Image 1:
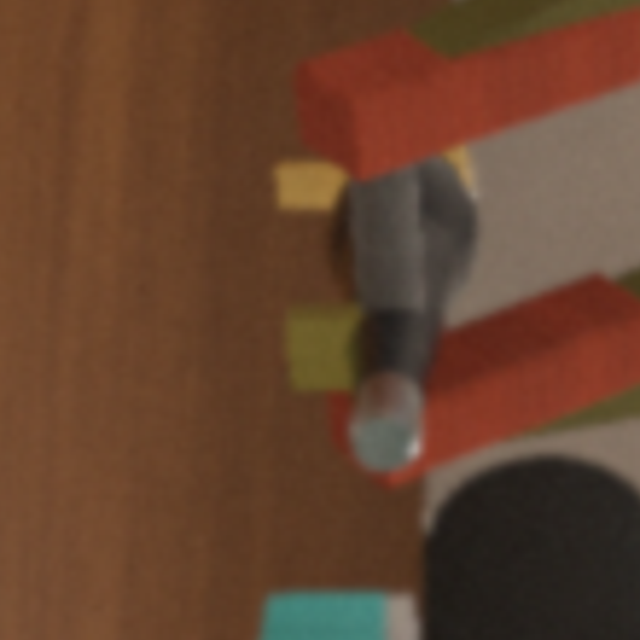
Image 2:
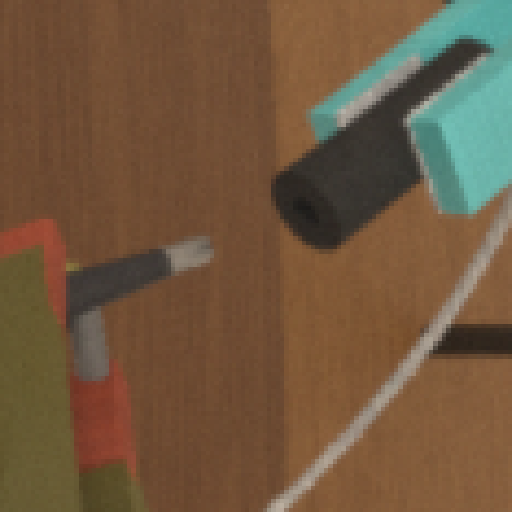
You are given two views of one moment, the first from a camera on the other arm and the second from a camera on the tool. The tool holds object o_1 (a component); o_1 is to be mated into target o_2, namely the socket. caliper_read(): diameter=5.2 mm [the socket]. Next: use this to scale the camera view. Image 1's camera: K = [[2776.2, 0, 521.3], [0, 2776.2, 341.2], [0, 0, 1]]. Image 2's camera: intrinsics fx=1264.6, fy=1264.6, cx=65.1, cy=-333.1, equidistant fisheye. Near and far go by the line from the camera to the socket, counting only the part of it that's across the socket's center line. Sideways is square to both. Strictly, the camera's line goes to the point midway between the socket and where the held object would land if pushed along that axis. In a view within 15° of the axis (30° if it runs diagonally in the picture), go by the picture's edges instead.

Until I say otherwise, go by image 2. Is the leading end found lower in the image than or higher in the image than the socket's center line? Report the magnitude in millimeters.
Higher, 4.5 mm

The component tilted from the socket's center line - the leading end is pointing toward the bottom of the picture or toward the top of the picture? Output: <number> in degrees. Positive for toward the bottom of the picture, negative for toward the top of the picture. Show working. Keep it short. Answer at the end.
Leading end at [206, 247]
20 mm back along its center line: [91, 287]
If it were straight, that would be at [101, 317]
The difference has a component of 29.9 px toward the top of the picture
At about 6.9 px/mm, that's 29.9 / 6.9 = 4.3 mm
Its back end leans asin(4.3 / 20) = 12° that way, so its leading end points toward the bottom of the picture
Answer: 12

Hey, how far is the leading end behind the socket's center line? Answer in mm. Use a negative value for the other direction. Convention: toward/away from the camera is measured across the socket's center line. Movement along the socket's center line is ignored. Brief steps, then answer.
Image 2: leading end at [206, 247], socket at [305, 212]
Image 1: leading end at [384, 444], socket at [545, 556]
Let g be the gap along the axis, d the offset away from image 2's camera, and s the offset downward in image 2
s ≈ -4.5 mm
In image 2 it looks 14.9 mm out along the axis: 0.86 g + 0.5 d + 0.01 s = 14.9
In image 1 it looks -9.8 mm across the axis (right is positive): -0.87 d + 0.5 s = -9.8
Solving: g = 12.3 mm, d = 8.7 mm
Answer: 8.7
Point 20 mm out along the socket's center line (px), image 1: [536, 377]
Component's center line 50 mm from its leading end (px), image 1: [402, 238]
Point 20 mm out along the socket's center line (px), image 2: [205, 284]
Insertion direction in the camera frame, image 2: [0.79, -0.30, 0.54]
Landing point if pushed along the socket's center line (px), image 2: [265, 205]
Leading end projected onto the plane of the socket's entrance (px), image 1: [379, 557]
